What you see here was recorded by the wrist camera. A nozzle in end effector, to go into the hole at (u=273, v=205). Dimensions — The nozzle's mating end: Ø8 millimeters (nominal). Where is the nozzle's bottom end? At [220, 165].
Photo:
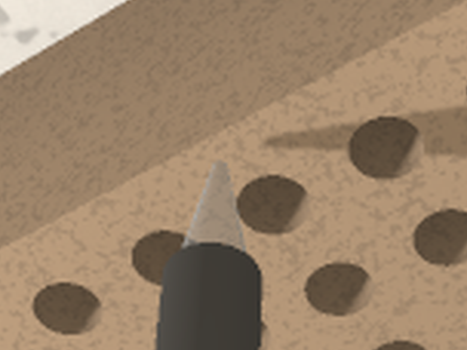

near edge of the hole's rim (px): [275, 175]
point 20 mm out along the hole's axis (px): [271, 315]
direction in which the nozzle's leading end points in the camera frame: [0.00, -0.72, 0.69]
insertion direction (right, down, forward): [-0.01, -0.69, 0.73]
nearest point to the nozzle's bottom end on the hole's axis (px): [273, 225]
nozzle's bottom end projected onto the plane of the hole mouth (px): [221, 146]
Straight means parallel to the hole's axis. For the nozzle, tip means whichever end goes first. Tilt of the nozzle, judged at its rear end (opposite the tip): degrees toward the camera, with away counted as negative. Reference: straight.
-3°
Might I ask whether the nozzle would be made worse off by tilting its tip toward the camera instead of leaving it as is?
Yes
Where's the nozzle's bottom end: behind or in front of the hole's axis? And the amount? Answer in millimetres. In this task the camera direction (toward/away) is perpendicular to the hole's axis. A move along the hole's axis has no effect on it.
in front, 8.3 mm
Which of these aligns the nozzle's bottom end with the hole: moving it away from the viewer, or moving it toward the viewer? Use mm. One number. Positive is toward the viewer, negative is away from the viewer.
-8.3
